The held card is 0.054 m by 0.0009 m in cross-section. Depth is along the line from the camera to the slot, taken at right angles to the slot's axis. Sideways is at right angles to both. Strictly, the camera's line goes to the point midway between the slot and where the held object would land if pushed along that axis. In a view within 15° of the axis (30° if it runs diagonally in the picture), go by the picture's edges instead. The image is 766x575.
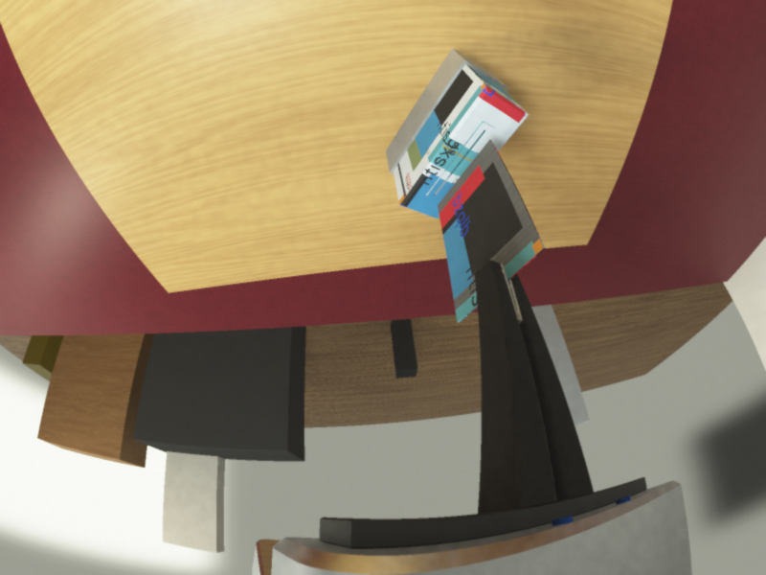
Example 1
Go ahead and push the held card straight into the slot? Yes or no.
No. Swing the held card's rear end 3° to the right and 5° away from the viewer, pivoting on its tip. Then guide it straight in.

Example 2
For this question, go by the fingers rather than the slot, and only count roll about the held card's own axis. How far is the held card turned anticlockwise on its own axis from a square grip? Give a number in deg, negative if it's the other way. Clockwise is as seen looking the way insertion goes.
0
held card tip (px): (463, 173)
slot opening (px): (458, 164)
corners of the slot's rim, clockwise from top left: (483, 131), (485, 132), (436, 194), (434, 193)
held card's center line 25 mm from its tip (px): (471, 199)
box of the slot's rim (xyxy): [434, 131, 485, 194]
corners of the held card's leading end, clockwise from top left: (488, 140), (489, 141), (439, 204), (438, 203)
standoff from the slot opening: 10.2 mm
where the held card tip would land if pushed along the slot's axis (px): (458, 164)
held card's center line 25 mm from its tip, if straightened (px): (474, 200)
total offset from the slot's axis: 0.1 mm
